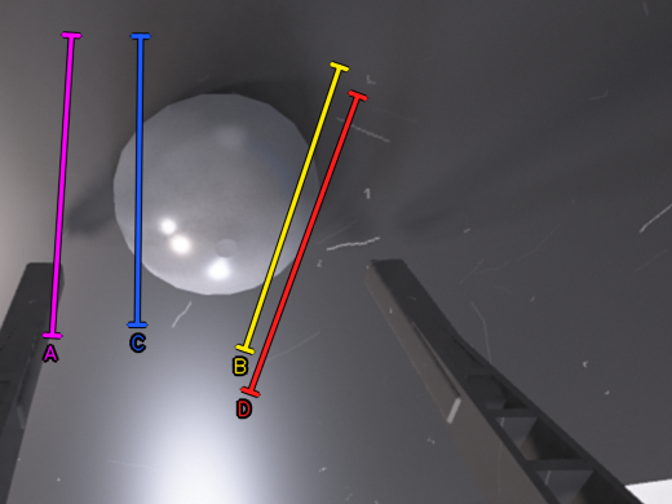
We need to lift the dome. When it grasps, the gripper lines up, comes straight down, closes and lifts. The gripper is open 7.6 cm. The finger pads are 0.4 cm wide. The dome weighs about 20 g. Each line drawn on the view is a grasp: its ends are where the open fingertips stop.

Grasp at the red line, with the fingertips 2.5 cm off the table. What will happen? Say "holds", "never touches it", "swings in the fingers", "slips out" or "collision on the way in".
never touches it
